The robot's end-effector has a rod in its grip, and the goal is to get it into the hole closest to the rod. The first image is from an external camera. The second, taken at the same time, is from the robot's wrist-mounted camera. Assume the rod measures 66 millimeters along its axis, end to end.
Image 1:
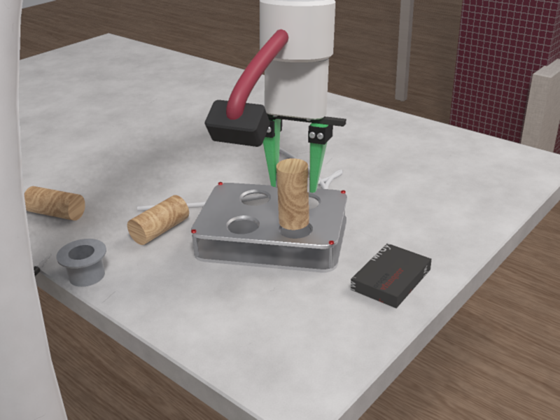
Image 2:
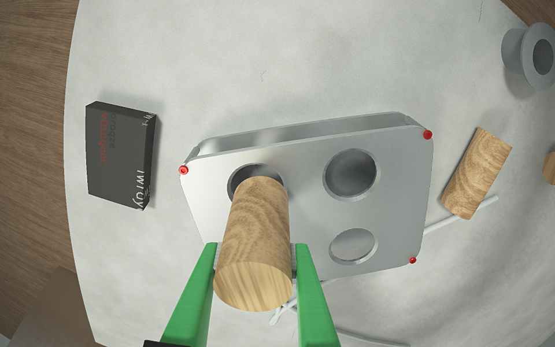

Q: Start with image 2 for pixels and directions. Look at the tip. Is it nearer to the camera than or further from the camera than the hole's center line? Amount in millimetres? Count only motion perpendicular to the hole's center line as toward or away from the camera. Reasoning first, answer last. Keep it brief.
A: Image 2: tip at [260, 200], hole at [256, 190]
Image 1: tip at [294, 221], hole at [295, 228]
Let g be the gap along the axis, d the offset away from image 2's camera, and s the offset to the right in image 2
s ≈ 3.0 mm
In image 2 it looks 5.5 mm out along the axis: 0.51 g + 0.86 d - 0.01 s = 5.5
In image 1 it looks 7.8 mm out along the axis: 0.84 g + 0.49 d + 0.26 s = 7.8
Solving: g = 7.0 mm, d = 2.3 mm
=> further, 2.3 mm
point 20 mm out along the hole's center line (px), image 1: [295, 212]
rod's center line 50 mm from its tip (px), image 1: [292, 179]
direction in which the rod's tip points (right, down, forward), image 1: [0.04, 0.85, 0.53]
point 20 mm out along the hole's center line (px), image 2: [254, 209]
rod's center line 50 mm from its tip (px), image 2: [254, 261]
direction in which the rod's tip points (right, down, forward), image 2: [0.00, -0.47, 0.88]
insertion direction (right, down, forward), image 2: [0.00, -0.47, 0.88]
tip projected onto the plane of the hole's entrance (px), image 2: [261, 193]
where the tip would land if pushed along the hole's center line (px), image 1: [294, 227]
